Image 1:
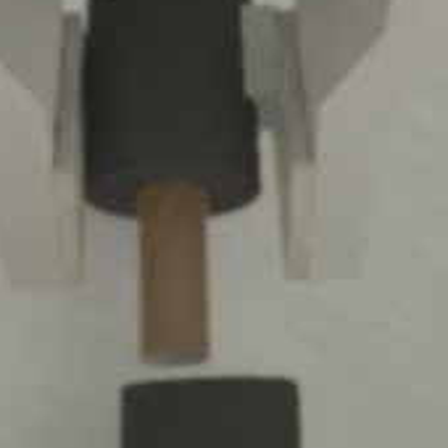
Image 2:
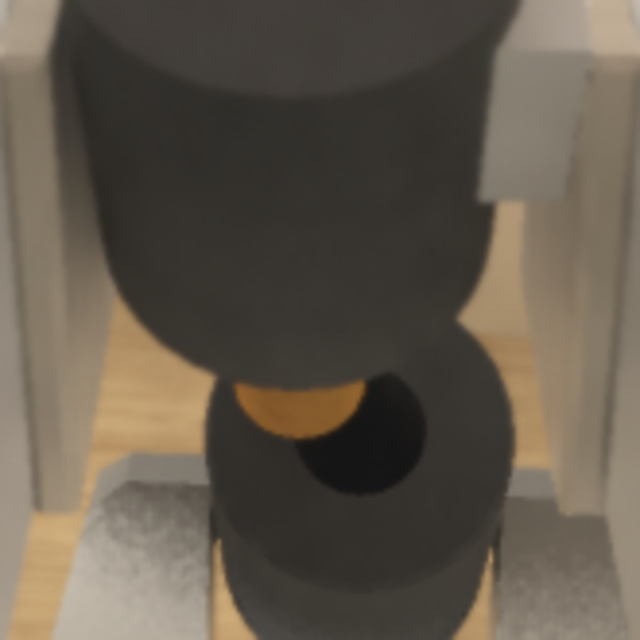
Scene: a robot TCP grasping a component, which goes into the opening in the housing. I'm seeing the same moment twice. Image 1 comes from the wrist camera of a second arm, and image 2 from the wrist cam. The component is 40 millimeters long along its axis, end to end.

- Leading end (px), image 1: (174, 359)
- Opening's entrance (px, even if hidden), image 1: (209, 383)
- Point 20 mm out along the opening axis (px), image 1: (204, 182)
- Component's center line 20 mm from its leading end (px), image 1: (172, 169)
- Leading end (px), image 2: (299, 379)
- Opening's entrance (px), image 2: (359, 428)
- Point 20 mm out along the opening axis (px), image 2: (367, 285)
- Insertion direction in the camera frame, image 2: [0.00, 0.58, 0.82]
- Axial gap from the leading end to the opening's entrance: 2.5 mm
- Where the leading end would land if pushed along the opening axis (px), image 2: (300, 395)
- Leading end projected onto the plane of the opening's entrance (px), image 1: (175, 386)
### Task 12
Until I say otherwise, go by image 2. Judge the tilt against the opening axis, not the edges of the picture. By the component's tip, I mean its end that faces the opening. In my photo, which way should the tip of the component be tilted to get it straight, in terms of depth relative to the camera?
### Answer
Away from the camera
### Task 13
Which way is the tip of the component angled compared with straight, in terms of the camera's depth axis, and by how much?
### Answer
Toward the camera, 7°
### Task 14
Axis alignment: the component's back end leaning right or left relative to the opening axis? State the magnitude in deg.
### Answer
0 degrees
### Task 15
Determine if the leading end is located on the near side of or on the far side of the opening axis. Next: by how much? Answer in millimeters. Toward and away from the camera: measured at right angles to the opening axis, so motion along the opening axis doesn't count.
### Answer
1.8 mm to the far side
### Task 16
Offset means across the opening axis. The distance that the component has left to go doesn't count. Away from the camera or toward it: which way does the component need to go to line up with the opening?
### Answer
toward
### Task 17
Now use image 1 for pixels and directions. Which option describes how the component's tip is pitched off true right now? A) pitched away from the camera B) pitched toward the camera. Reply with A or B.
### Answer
B
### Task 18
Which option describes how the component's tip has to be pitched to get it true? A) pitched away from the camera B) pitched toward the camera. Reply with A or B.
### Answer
A
